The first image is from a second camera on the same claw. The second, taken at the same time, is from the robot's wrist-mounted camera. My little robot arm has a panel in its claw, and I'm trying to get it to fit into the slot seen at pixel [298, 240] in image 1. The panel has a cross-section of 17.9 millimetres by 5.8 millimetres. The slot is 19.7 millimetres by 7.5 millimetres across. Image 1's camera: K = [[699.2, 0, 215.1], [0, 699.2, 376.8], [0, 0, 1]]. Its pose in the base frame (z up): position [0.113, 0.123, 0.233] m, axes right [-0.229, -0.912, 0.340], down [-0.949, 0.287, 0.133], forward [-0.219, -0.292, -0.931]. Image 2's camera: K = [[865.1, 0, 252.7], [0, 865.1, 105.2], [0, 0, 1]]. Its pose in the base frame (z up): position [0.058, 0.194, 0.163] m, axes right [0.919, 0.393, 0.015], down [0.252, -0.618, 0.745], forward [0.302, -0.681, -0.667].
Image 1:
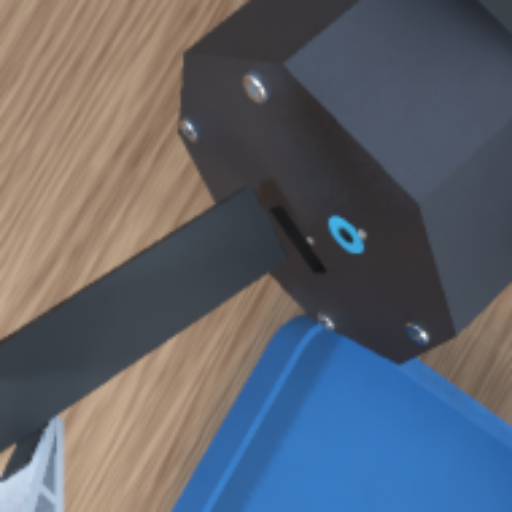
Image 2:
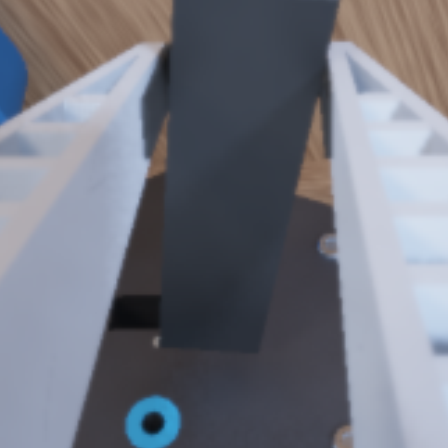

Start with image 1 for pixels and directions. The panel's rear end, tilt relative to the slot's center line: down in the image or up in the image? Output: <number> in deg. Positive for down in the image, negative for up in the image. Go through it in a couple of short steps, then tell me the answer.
Leading end at (265, 223)
50 mm back along its center line: (73, 348)
If it were straight, that would be at (92, 374)
The difference has a component of 31.3 px up in the image
At about 4.91 px/mm, that's 31.3 / 4.91 = 6.4 mm
Its rear end leans asin(6.4 / 50) = 7° that way, so its leading end points down in the image
=> -7
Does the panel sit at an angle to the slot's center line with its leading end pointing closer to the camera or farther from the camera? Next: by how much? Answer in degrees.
Farther, 2°
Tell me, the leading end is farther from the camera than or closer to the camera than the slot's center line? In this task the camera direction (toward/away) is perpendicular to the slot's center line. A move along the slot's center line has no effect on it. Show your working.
Image 1: leading end at (265, 223), slot at (298, 240)
Image 2: leading end at (209, 336), slot at (160, 311)
Let g be the gap along the axis, d the offset away from image 1's camera, and s the offset downward in image 1
s ≈ -8.0 mm
In image 1 it looks 3.0 mm out along the axis: 0.93 g + 0.38 d + 0.01 s = 3.0
In image 2 it looks -6.6 mm out along the axis: 0.49 g + 0.87 d + 0.02 s = -6.6
Solving: g = 8.2 mm, d = -12.0 mm
=> Closer
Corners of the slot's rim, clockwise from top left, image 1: (268, 208), (282, 205), (328, 272), (313, 273)
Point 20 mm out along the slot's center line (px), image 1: (238, 294)
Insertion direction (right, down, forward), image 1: [0.73, -0.66, 0.17]
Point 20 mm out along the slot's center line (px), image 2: (147, 256)
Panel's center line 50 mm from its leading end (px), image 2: (231, 170)
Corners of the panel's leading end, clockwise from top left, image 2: (162, 318), (259, 325), (258, 354), (158, 347)
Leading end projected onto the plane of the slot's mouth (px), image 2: (212, 356)
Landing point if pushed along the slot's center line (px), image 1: (291, 200)
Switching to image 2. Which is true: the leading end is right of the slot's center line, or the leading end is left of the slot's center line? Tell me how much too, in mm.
Right, 8.3 mm
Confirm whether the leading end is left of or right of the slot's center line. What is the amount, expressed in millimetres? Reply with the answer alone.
Right, 8.3 mm
